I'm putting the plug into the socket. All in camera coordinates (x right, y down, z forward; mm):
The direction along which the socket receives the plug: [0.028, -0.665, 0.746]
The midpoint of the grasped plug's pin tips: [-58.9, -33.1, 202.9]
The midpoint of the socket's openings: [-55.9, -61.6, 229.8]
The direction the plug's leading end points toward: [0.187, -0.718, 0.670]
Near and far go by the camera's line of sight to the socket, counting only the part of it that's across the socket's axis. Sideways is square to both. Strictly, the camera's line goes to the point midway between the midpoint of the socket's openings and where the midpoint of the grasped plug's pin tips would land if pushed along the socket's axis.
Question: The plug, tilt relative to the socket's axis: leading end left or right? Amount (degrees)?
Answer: right, 5°
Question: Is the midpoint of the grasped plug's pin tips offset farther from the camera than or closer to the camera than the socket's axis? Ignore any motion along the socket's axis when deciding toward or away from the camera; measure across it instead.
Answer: farther
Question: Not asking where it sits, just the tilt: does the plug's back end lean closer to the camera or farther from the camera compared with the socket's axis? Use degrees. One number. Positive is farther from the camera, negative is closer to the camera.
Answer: 9
